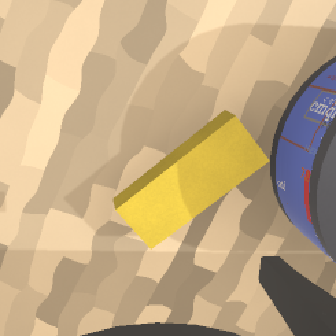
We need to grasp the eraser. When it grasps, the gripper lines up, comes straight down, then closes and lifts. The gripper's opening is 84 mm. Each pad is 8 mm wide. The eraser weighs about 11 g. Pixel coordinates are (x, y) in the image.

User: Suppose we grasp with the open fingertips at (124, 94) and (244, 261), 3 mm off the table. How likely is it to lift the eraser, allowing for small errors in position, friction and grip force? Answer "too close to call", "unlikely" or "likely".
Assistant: likely
